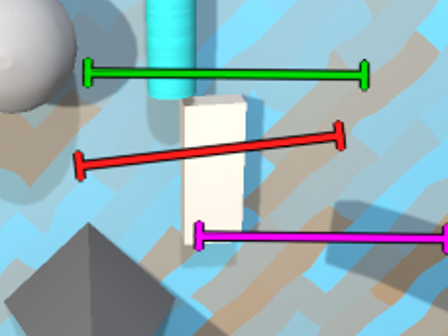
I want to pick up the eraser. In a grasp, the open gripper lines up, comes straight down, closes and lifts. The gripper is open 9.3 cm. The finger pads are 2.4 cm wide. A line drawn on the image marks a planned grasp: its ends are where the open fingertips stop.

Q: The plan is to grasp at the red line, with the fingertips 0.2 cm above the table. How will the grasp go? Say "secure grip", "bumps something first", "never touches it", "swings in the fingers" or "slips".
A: secure grip
